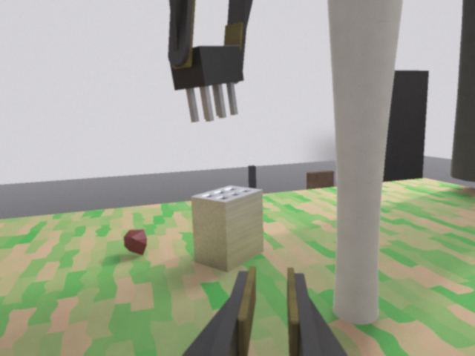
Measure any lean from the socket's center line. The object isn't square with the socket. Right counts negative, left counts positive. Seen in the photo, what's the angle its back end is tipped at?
6°
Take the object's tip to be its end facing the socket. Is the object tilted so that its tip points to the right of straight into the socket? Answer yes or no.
yes
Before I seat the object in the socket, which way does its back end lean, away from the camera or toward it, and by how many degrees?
Toward the camera, by 5 degrees.
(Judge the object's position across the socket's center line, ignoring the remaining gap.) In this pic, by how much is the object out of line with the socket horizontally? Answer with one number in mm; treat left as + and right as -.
+6.4 mm
